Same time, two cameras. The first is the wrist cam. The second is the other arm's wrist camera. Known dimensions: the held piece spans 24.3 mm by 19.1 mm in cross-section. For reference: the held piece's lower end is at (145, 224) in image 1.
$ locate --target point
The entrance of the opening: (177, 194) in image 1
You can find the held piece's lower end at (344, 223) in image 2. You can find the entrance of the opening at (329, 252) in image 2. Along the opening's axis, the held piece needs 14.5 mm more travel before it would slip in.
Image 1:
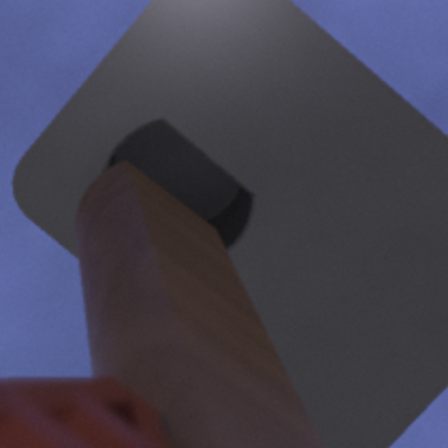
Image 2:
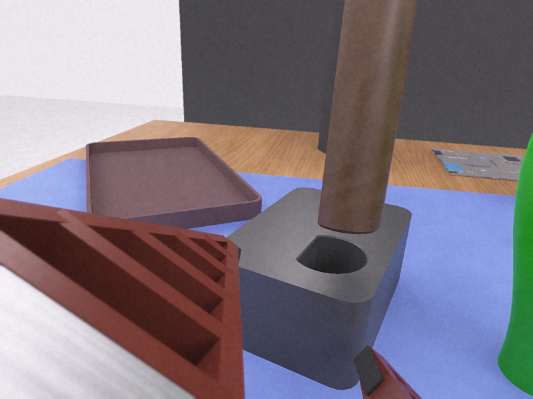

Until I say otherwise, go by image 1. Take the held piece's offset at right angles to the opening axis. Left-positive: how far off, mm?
5.3 mm
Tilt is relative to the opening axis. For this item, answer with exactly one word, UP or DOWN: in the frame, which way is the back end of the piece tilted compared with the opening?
DOWN
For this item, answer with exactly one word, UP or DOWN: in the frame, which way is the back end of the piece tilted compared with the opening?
DOWN
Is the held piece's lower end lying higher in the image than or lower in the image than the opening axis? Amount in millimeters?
Lower, 2.2 mm
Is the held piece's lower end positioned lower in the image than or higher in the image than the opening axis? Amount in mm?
Lower, 2.2 mm
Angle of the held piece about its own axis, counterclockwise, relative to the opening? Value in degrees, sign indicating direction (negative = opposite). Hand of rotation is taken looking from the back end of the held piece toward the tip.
1
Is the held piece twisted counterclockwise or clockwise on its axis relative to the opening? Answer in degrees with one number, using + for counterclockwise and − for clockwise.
1
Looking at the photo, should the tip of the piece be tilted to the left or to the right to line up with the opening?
To the right.
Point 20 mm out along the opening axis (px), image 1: (175, 218)
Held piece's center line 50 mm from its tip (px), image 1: (180, 335)
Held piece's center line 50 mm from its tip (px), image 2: (365, 76)
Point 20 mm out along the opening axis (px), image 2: (335, 204)
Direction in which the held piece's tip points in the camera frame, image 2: [-0.09, 0.97, 0.24]
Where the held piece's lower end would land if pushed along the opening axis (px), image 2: (340, 259)
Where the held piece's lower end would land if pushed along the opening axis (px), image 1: (148, 206)
